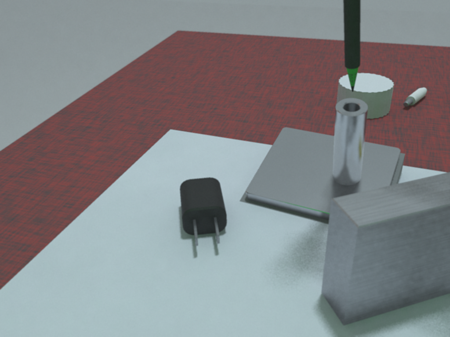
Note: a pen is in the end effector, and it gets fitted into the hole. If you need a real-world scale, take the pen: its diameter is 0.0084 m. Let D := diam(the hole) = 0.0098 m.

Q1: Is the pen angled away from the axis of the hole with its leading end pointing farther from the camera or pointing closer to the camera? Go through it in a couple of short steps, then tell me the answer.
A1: If it were straight, the pen would be seen about 57° from end-on
It's seen about 53° from end-on
Its back end leans 57 - 53 = 4° closer to the camera, so its leading end points farther from the camera
Answer: Farther

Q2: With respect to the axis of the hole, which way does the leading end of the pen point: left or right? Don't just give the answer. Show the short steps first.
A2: Leading end at [352, 91]
50 mm back along its center line: [351, 12]
If it were straight, that would be at [358, 9]
The difference has a component of 6.3 px left
At about 2.01 px/mm, that's 6.3 / 2.01 = 3.1 mm
Its back end leans asin(3.1 / 50) = 4° that way, so its leading end points right
Answer: Right

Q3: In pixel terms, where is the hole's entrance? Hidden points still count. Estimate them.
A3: [351, 106]

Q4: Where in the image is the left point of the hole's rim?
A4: [343, 106]

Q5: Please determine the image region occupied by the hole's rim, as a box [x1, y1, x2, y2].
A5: [343, 101, 360, 111]

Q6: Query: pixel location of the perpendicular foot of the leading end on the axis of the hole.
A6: [352, 92]

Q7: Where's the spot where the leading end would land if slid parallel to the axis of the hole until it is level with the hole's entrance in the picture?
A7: [351, 105]
